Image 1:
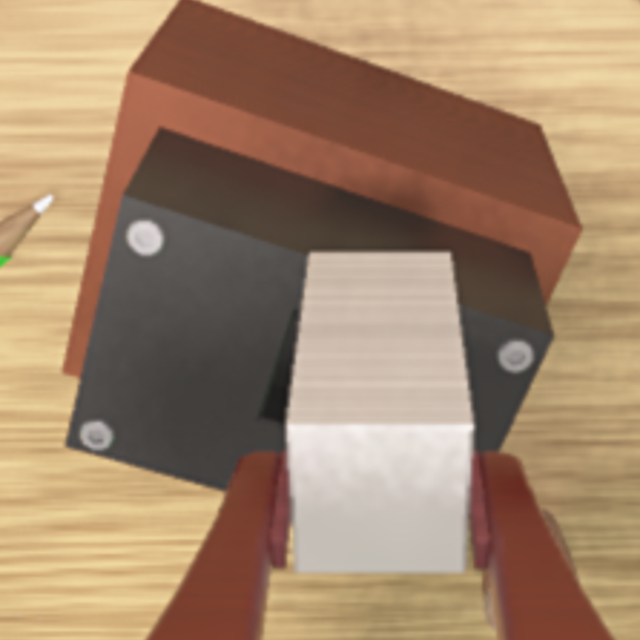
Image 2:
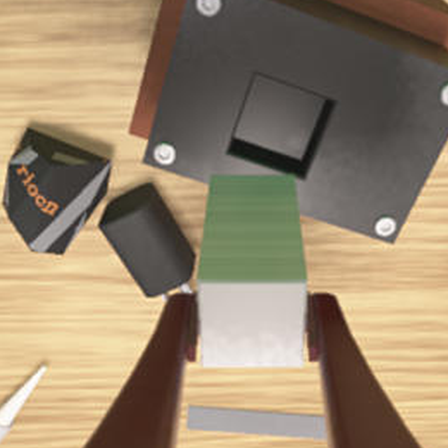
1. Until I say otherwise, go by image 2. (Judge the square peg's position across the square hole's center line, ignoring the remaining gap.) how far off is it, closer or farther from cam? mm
farther, 20 mm
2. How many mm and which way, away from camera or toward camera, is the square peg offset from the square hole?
20 mm away from the camera.
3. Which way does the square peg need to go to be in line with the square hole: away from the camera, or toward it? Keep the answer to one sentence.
It needs to go toward the camera.
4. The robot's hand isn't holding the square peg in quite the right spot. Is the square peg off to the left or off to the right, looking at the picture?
It's off to the left.
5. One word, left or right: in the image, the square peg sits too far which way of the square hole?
left
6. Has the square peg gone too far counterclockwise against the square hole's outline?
Yes
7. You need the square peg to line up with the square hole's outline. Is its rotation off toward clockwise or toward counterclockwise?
It's off toward counterclockwise.
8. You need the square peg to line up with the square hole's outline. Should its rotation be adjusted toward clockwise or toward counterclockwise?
It should be adjusted toward clockwise.
